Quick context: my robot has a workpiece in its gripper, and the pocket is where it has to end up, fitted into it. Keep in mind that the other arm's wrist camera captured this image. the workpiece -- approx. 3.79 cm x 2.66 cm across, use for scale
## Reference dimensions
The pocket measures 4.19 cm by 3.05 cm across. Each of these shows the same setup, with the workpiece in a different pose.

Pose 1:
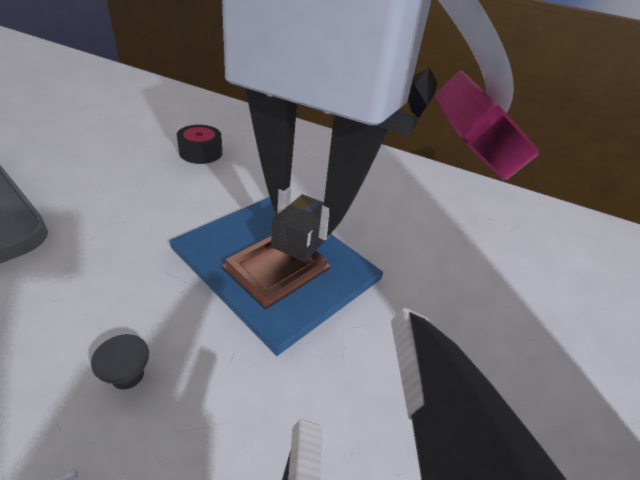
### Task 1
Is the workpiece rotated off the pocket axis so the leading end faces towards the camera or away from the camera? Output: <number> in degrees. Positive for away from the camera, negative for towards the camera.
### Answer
-3
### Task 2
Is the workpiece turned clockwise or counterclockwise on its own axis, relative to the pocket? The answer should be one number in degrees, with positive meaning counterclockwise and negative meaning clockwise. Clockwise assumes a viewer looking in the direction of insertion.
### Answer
17
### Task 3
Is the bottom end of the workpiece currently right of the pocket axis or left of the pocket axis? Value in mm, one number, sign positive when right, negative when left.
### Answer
15.8

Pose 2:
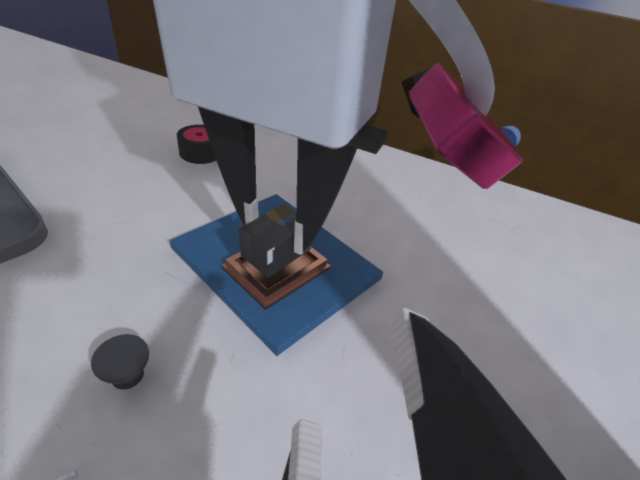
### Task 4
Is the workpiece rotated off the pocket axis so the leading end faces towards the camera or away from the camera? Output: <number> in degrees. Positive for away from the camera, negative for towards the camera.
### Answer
2
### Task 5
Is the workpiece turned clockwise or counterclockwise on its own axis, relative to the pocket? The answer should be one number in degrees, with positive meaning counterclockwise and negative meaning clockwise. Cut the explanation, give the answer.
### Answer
2
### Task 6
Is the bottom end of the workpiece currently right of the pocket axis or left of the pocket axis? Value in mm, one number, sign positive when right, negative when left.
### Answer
-0.9

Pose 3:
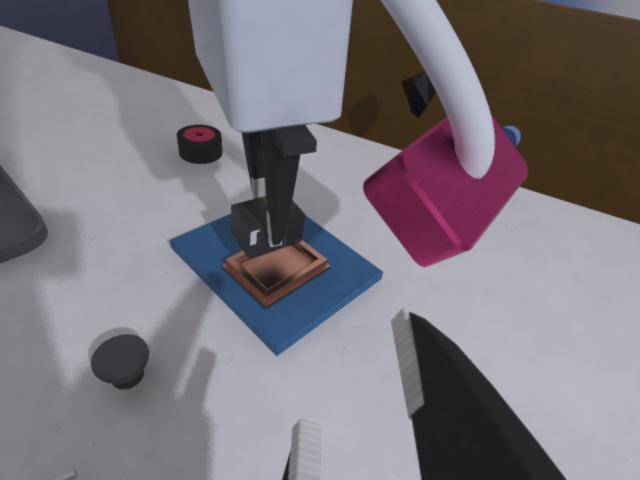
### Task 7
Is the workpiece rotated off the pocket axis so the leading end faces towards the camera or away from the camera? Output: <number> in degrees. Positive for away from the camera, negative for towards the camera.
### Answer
3
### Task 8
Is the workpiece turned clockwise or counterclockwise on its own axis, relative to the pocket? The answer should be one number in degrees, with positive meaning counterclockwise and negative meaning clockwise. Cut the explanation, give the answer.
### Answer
-10
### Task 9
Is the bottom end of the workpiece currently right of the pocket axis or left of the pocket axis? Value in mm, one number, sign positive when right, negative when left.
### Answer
-8.0

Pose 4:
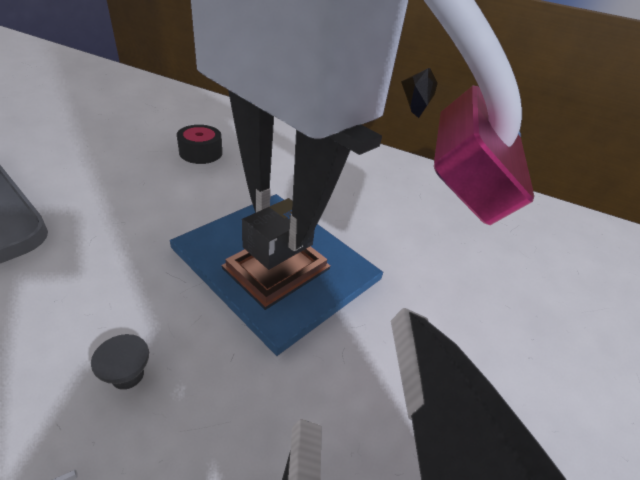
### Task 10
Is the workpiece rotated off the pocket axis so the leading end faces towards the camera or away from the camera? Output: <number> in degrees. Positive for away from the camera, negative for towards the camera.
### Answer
0
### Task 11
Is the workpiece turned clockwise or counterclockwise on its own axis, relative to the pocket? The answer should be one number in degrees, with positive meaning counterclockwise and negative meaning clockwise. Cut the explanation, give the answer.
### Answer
0
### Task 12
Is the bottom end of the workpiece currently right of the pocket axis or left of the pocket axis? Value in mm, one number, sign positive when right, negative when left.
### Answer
0.0

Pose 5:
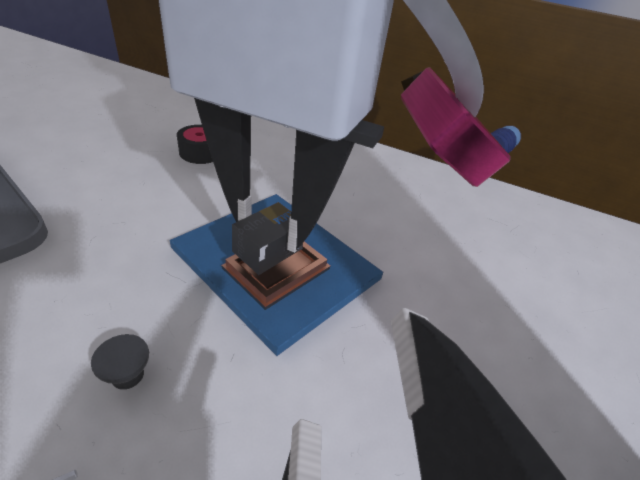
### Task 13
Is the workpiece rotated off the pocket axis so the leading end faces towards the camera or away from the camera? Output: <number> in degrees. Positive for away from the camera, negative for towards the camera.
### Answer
2
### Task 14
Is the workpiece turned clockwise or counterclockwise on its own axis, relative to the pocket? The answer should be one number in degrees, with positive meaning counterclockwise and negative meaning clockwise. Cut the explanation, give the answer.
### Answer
2
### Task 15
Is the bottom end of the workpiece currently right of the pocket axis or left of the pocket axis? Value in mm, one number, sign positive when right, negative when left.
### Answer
-6.7

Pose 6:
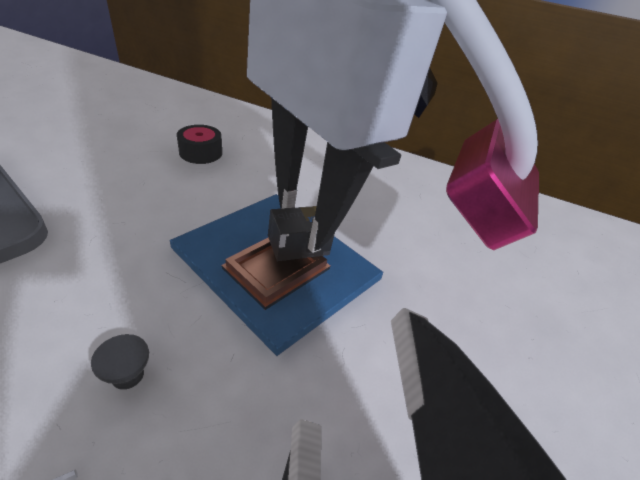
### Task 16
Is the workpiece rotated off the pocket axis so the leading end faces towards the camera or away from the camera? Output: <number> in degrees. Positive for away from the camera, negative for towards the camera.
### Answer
0
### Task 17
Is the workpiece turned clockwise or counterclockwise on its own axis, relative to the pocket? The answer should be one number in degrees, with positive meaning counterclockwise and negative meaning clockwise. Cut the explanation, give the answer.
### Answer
-25
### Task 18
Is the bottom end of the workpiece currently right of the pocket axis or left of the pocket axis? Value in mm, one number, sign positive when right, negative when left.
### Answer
13.5

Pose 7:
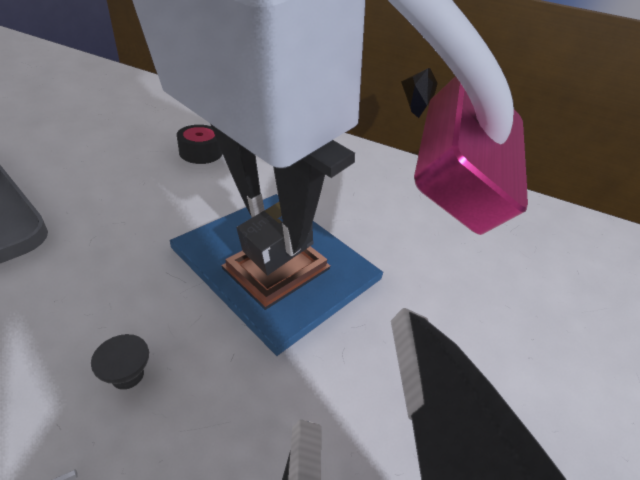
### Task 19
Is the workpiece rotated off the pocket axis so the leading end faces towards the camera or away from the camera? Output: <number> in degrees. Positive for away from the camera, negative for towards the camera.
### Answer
8
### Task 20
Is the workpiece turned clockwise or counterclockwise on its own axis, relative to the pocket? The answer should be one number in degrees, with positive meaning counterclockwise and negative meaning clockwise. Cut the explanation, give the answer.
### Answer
-2
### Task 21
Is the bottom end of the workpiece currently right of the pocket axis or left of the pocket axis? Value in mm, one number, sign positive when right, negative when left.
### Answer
0.1

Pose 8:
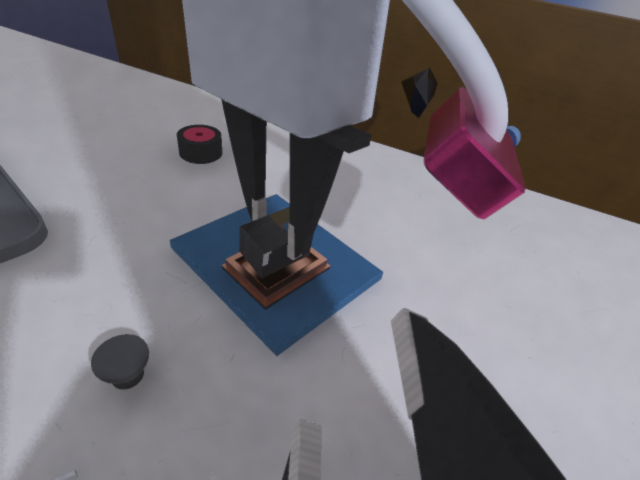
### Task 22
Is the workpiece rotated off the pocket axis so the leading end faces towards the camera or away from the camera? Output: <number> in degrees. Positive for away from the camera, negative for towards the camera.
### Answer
6
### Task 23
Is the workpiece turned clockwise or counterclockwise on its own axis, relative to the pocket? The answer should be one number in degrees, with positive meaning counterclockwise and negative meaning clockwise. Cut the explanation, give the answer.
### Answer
-5
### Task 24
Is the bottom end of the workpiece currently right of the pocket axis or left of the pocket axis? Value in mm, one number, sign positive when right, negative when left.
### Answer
-2.1
